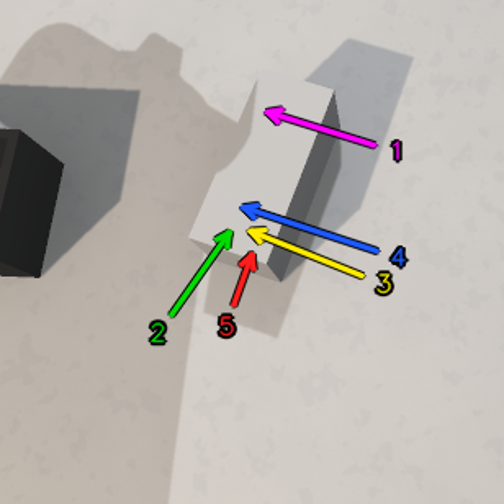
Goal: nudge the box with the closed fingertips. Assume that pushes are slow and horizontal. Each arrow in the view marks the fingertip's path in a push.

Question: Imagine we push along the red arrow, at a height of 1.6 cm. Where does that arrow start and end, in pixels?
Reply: From (233, 304) to (251, 254)

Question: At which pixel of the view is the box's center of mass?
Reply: (271, 177)

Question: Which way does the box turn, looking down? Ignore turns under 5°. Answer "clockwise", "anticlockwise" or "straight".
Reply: straight
